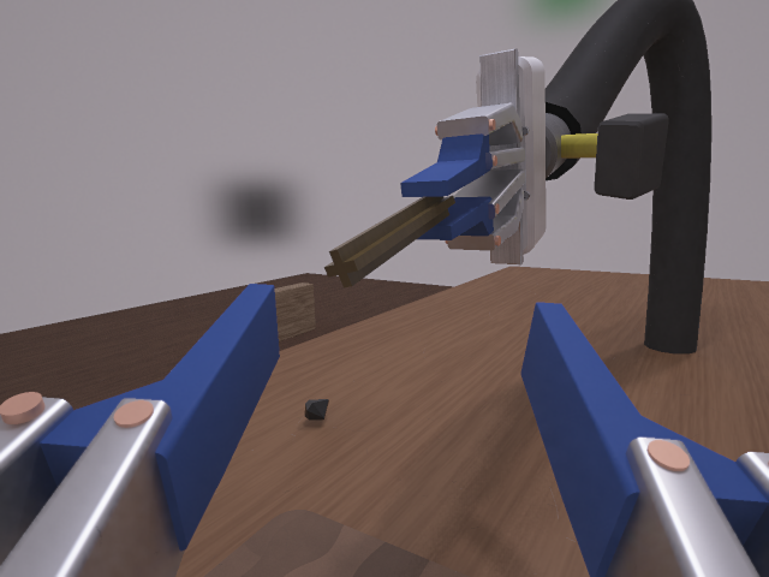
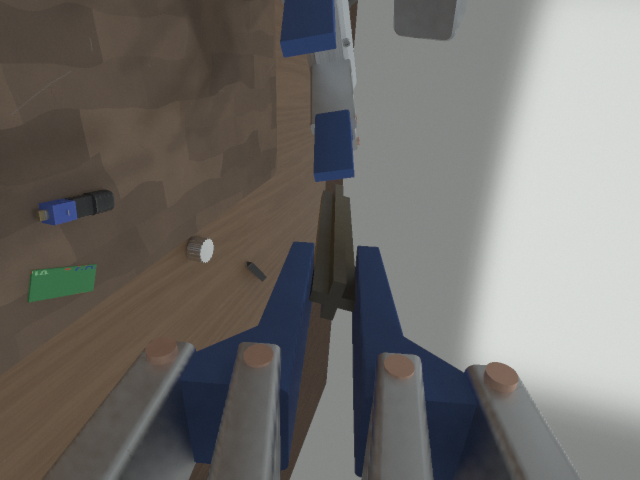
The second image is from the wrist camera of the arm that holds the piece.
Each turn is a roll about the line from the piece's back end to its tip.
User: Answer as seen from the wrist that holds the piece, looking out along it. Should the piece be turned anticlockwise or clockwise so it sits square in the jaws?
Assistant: Anticlockwise
